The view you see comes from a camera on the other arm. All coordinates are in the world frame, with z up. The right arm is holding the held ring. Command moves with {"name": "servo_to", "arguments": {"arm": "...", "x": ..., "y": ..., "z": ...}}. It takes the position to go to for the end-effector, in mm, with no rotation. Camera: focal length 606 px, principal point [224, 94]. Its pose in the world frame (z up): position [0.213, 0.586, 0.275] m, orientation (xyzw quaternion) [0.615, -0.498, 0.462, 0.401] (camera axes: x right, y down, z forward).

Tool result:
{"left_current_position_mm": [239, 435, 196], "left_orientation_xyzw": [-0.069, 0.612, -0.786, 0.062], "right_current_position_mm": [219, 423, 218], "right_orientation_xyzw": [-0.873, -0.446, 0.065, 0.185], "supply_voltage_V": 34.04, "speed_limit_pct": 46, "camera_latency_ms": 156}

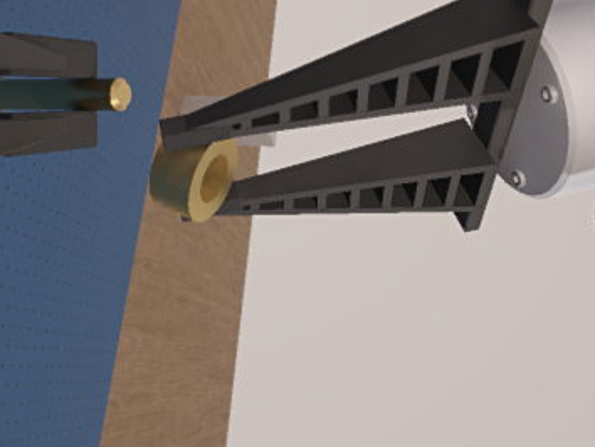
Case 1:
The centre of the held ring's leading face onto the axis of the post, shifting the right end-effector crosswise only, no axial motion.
{"name": "servo_to", "arguments": {"arm": "right", "x": 235, "y": 442, "z": 214}}
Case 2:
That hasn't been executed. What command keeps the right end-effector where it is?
{"name": "servo_to", "arguments": {"arm": "right", "x": 219, "y": 423, "z": 218}}
